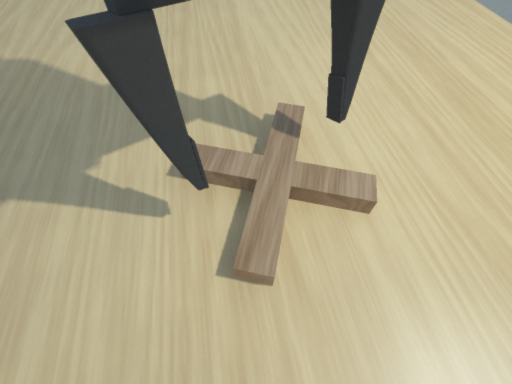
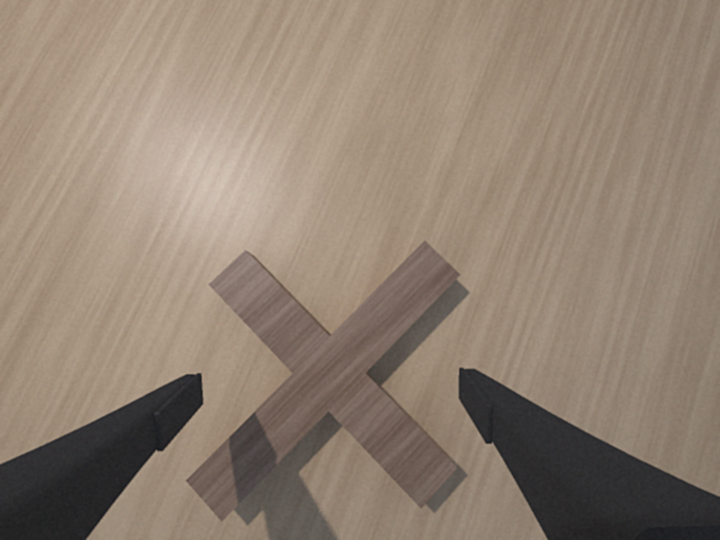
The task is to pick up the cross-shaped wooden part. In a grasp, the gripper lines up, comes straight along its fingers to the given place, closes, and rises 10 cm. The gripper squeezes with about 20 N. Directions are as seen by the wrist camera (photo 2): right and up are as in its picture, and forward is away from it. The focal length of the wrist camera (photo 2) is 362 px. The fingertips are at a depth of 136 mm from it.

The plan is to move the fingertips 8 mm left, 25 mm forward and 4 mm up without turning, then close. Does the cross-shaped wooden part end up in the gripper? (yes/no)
yes

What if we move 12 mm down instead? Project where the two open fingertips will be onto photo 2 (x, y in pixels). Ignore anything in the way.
(201, 421) and (457, 415)
